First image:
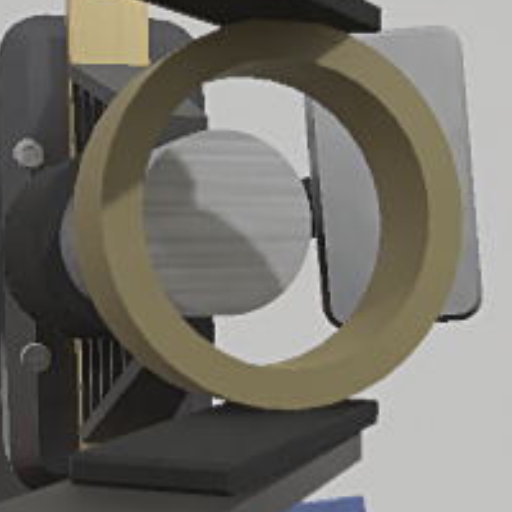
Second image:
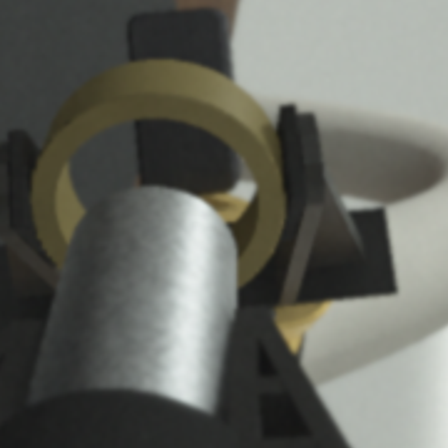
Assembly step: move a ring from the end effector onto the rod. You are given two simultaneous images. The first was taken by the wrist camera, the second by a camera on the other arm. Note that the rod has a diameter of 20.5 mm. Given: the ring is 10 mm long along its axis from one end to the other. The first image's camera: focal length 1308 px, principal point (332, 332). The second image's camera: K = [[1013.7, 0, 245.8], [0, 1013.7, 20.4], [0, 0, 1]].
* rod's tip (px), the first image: (225, 222)
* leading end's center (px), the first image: (251, 222)
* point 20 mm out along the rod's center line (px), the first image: (296, 209)
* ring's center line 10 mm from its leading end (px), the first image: (290, 214)
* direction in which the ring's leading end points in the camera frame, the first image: [-0.41, -0.01, 0.91]
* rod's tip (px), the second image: (152, 259)
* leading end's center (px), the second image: (157, 207)
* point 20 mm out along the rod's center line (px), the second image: (164, 172)
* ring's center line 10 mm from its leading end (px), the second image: (162, 169)
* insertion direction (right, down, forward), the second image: [0.00, 0.39, -0.92]
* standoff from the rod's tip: 16.0 mm
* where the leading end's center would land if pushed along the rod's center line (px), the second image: (147, 280)
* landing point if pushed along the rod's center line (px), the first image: (199, 231)

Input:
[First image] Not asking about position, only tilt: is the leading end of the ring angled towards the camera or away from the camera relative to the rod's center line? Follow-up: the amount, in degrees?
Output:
0.0 deg

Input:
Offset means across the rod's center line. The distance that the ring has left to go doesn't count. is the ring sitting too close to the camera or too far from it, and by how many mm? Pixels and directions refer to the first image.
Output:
too close to the camera, 3.2 mm

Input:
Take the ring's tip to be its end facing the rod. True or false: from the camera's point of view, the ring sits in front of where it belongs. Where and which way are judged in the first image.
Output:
True

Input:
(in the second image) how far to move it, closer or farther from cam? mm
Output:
closer, 3.2 mm

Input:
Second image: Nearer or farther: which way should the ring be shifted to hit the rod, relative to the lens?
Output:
Nearer
